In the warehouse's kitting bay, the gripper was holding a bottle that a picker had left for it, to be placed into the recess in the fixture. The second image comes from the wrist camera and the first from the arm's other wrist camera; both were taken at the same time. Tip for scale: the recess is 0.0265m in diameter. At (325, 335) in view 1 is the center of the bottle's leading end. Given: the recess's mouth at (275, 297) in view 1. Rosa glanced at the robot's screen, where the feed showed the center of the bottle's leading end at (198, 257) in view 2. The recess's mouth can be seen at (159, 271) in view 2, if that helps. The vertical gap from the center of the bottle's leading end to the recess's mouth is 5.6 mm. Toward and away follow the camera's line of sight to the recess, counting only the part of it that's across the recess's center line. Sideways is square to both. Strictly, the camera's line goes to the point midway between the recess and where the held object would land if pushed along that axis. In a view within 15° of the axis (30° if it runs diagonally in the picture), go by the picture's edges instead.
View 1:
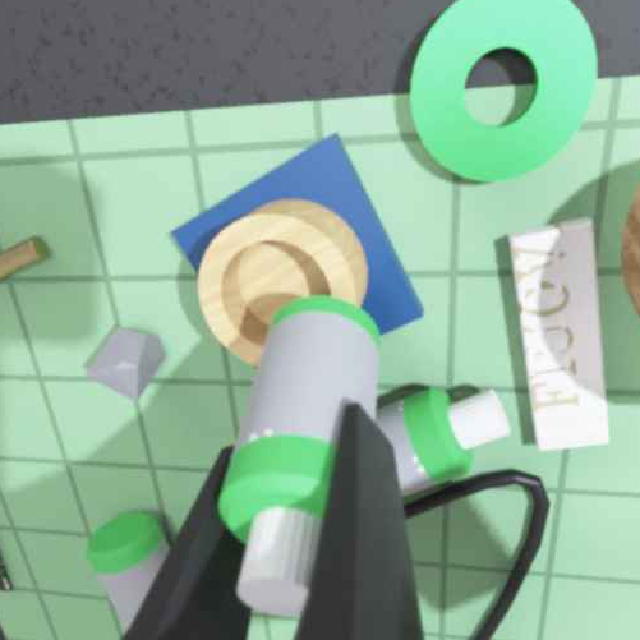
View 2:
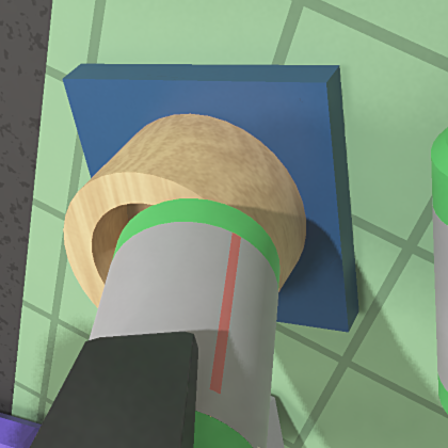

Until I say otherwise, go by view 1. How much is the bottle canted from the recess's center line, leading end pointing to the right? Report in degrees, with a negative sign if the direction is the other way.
-4
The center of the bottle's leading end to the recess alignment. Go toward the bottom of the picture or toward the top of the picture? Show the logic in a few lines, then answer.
Leading end at (325, 335), recess at (275, 297)
Gap along the axis ≈ 5.6 mm
Pushed straight in, it lands at (329, 327)
Its miss has a component of 25.5 px toward the bottom of the picture
Scale that way ≈ 4.12 px/mm
Offset = 25.5 / 4.12 = 6.2 mm
=> Up
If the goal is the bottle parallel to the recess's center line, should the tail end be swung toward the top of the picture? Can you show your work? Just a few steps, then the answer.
Leading end at (325, 335)
50 mm back along its center line: (289, 530)
If it were straight, that would be at (261, 457)
The difference has a component of 80.2 px toward the bottom of the picture
At about 5.14 px/mm, that's 80.2 / 5.14 = 15.6 mm
Its tail end leans asin(15.6 / 50) = 18° that way, so its leading end points toward the top of the picture
=> Yes
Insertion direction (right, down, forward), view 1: [0.20, -0.45, 0.87]
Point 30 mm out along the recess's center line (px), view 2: (66, 389)
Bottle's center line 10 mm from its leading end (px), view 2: (190, 302)
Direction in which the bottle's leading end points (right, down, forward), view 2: [0.12, -0.71, 0.69]
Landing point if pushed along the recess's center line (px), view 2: (213, 237)
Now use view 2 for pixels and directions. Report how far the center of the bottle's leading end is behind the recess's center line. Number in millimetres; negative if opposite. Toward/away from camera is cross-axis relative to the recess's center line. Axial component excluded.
-13.7
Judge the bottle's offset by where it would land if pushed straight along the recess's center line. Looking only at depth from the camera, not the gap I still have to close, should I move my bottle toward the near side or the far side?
Toward the far side.
